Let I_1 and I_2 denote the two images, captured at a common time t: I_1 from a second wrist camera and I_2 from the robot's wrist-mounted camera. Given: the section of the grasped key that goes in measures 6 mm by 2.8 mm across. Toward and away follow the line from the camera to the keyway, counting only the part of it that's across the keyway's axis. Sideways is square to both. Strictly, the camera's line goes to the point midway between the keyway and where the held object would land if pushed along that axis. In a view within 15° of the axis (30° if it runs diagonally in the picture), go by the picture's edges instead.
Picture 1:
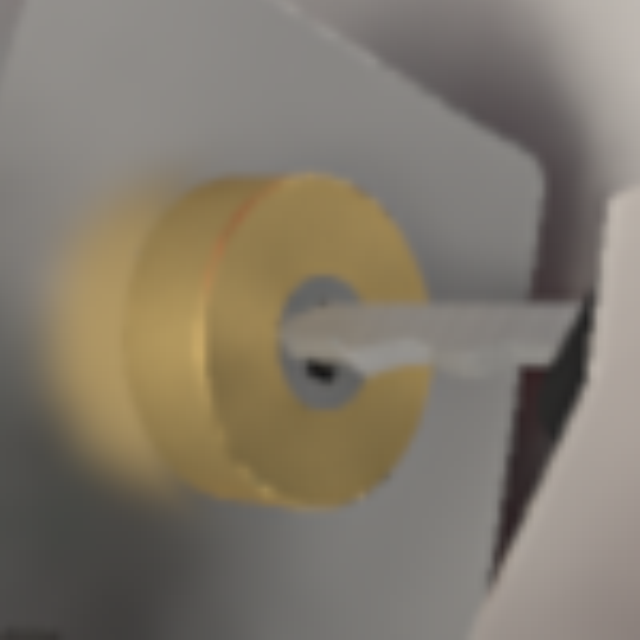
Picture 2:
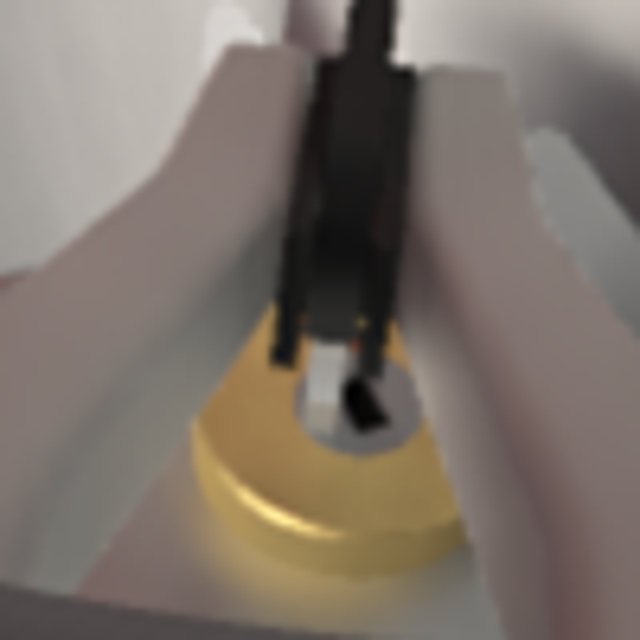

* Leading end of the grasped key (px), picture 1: (290, 338)
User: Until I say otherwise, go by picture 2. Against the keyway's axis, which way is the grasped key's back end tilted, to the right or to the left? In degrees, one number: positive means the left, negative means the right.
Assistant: 0
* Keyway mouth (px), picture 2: (360, 403)
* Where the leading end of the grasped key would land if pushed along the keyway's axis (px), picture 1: (288, 338)
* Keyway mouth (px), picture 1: (325, 342)
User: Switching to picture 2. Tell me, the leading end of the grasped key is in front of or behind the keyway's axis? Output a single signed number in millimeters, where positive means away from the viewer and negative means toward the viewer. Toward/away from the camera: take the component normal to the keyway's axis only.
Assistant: -3.1
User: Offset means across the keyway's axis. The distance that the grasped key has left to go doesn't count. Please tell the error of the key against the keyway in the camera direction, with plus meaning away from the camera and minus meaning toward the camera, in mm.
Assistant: -3.1 mm
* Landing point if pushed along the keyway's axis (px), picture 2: (318, 425)
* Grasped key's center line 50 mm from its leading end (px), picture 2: (364, 76)
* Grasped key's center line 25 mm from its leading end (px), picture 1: (550, 343)
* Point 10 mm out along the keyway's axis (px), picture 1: (422, 345)
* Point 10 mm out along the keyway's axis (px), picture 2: (369, 347)
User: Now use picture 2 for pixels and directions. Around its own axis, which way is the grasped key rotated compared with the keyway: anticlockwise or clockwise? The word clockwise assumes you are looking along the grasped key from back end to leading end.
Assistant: Clockwise
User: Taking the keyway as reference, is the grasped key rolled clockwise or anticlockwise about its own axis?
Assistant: Clockwise
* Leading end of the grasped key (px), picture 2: (318, 424)
